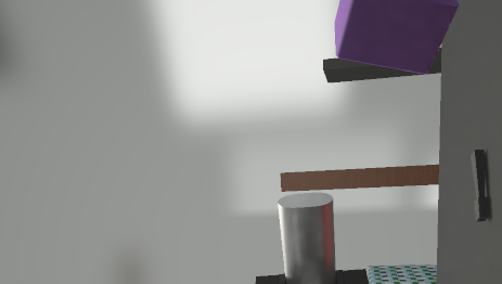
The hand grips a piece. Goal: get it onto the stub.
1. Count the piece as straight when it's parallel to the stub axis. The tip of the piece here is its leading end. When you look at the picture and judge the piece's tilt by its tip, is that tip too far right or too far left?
The tip is too far left.
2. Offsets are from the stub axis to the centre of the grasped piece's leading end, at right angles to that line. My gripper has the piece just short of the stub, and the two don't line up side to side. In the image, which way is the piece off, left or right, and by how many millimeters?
Right, 15.7 mm
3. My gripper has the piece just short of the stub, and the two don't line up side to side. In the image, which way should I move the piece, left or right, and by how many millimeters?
Left, 15.7 mm
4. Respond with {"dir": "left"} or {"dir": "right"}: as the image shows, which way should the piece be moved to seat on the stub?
{"dir": "left"}
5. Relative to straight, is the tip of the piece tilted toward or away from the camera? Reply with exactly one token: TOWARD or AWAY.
AWAY
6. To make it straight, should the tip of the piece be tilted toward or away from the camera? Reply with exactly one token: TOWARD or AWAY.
TOWARD
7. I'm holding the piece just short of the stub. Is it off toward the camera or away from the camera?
It's off away from the camera.
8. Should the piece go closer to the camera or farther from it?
Closer
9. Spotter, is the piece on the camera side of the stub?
No
